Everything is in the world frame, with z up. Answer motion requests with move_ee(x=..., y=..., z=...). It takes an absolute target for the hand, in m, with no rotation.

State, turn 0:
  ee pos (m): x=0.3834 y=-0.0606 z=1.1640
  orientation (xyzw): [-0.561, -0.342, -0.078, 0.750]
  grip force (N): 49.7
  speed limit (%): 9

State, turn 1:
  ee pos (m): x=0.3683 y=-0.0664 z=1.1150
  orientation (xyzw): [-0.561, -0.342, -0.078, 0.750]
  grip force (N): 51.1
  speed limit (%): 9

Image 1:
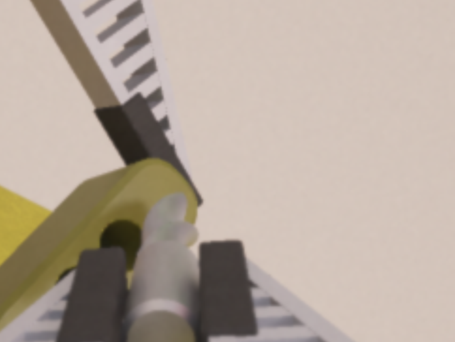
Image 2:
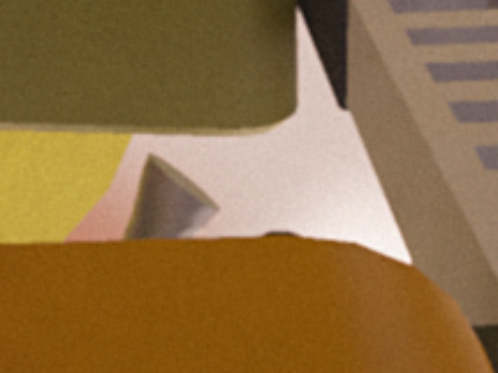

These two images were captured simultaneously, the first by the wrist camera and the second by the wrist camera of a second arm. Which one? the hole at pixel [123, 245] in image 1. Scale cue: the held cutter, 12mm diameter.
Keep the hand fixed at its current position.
move_ee(x=0.3683, y=-0.0664, z=1.1150)
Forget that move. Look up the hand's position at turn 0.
x=0.3834 y=-0.0606 z=1.1640
